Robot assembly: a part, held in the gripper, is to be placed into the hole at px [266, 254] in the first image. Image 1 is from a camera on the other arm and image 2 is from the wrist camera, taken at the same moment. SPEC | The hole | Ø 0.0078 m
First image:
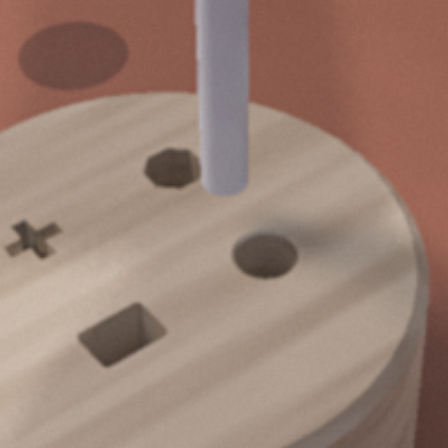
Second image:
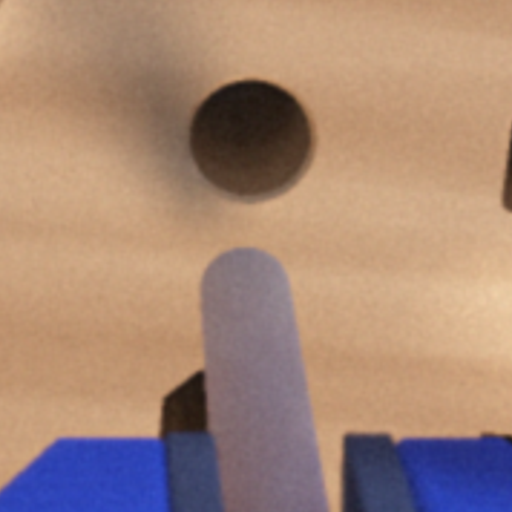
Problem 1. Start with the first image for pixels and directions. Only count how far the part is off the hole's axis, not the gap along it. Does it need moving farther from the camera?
No.
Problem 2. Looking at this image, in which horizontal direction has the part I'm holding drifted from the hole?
To the left.
